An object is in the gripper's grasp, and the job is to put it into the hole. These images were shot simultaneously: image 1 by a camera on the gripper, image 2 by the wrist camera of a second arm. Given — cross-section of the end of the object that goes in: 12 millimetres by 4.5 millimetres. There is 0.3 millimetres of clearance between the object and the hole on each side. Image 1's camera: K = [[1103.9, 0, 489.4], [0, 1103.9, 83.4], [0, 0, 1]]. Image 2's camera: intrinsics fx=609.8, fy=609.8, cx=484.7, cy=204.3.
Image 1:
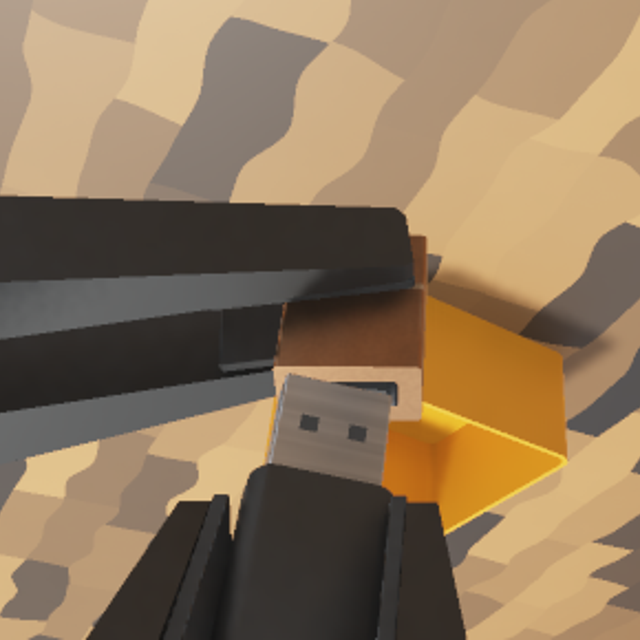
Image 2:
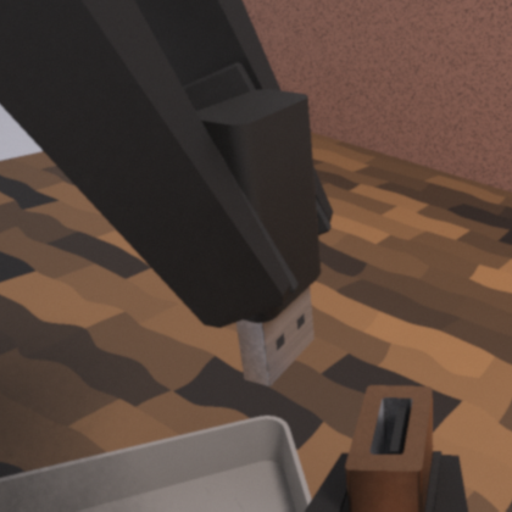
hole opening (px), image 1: (349, 393)
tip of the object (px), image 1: (335, 394)
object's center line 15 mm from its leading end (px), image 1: (315, 520)
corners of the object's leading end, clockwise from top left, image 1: (287, 371), (392, 394), (382, 416), (279, 393)
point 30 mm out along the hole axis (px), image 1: (325, 626)
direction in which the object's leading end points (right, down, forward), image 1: [0.03, -0.64, 0.77]
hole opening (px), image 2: (392, 424)
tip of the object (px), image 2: (281, 358)
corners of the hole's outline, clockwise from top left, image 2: (382, 397), (413, 398), (403, 455), (368, 454)
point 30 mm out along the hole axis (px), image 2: (384, 257)
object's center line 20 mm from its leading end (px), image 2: (268, 243)
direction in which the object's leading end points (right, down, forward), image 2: [-0.05, 0.90, 0.42]
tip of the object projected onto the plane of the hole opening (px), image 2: (289, 420)
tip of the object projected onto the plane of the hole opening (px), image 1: (345, 309)
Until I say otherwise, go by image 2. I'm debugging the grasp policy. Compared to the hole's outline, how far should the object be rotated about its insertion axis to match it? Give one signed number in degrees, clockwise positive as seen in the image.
-17°
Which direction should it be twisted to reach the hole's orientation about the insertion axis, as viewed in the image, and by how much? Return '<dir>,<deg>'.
counterclockwise,17
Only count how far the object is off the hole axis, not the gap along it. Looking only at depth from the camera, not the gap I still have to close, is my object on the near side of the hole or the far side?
It's on the far side.
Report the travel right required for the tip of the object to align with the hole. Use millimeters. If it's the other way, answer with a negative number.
15.9
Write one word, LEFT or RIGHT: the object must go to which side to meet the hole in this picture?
RIGHT
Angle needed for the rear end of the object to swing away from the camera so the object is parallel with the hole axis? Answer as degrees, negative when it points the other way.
3
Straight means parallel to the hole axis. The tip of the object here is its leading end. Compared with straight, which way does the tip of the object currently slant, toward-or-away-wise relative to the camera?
Away from the camera
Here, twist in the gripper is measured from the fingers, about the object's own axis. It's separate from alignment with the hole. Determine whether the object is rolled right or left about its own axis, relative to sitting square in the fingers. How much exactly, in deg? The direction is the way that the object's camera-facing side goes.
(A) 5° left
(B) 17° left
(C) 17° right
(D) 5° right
B
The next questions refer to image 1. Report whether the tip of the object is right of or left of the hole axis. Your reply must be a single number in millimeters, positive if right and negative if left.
-1.6
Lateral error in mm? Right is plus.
-1.6 mm
